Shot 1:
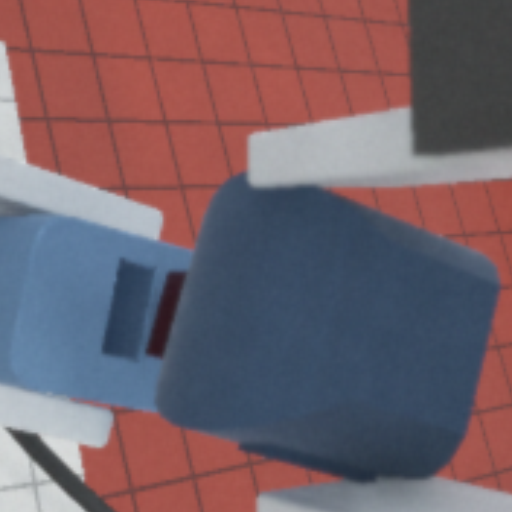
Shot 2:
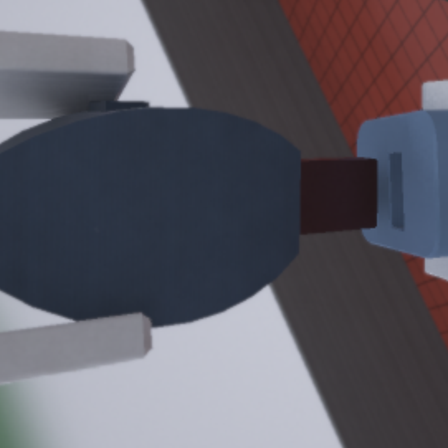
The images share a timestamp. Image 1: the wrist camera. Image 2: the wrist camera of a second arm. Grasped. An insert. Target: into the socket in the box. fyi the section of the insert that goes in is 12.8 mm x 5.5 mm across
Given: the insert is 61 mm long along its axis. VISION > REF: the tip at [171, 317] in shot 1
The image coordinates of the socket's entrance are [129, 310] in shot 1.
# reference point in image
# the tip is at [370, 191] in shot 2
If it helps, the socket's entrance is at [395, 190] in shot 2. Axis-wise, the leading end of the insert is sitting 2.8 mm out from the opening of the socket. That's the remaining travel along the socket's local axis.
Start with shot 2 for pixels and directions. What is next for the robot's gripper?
Tilt the insert's tail end 9° farther from the camera, pivoting on its tip. Turn it 5° counterclockwise, as seen from its tail end. Move the insert 5.5 mm closer to the camera. Then push it straight in.
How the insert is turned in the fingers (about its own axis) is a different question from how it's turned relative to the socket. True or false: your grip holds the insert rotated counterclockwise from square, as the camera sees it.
False
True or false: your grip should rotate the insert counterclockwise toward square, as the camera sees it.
True
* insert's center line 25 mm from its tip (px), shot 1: [257, 324]
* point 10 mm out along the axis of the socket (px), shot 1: [170, 314]
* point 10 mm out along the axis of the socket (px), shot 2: [342, 193]
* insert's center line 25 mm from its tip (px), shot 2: [240, 199]
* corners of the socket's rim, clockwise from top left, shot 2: [387, 153], [400, 152], [403, 229], [390, 226]
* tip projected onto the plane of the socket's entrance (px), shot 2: [384, 190]
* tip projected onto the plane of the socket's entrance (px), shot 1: [160, 316]
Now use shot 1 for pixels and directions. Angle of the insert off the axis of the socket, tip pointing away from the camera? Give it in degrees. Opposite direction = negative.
9
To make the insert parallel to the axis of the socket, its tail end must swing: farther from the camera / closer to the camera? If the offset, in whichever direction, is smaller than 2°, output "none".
farther
